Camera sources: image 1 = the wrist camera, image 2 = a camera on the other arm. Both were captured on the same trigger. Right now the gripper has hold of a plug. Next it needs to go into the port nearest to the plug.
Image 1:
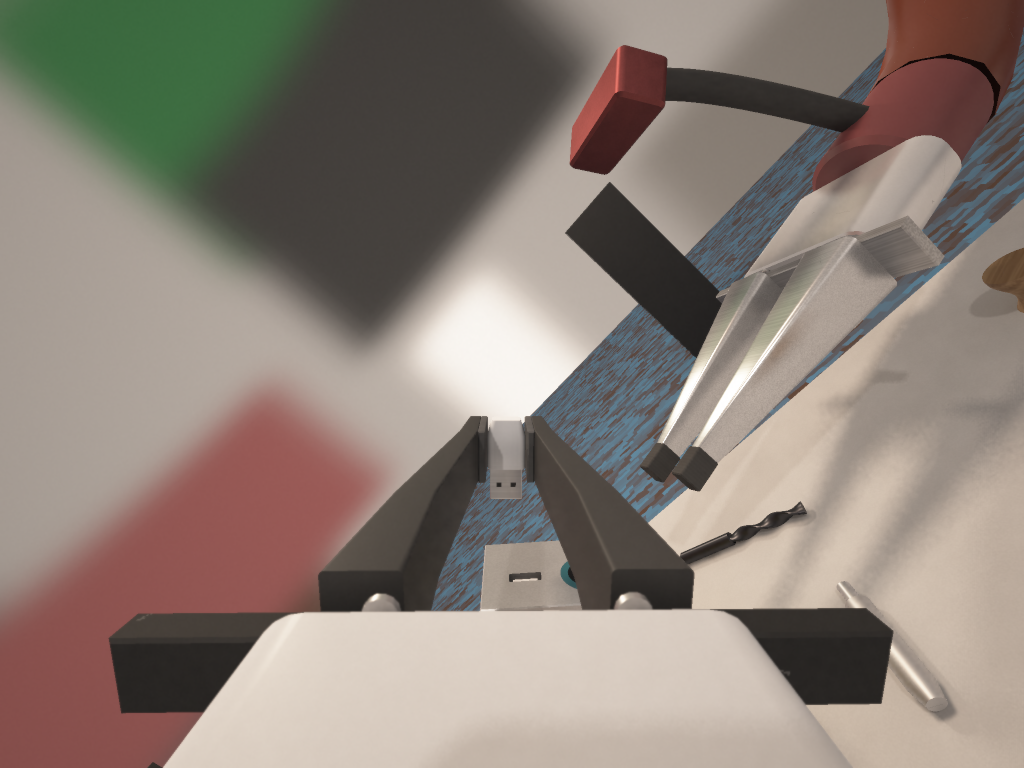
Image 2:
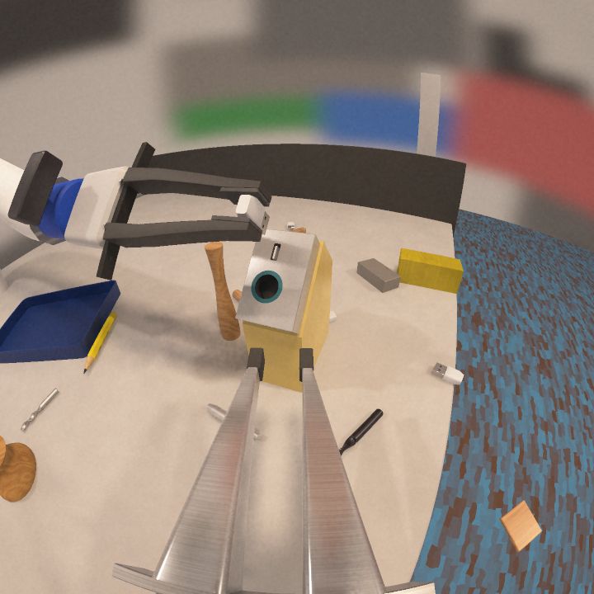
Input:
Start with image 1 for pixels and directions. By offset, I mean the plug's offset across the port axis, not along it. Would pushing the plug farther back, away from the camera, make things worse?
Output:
Yes

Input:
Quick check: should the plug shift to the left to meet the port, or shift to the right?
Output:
It should shift to the right.

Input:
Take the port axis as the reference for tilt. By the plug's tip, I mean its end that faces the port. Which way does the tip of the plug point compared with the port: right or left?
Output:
Left

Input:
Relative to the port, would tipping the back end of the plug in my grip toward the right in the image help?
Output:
No

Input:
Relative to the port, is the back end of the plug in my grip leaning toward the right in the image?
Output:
Yes

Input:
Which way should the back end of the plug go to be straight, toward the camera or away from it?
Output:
Toward the camera, by 2°.

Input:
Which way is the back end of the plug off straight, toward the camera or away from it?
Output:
Away from the camera, by 2°.
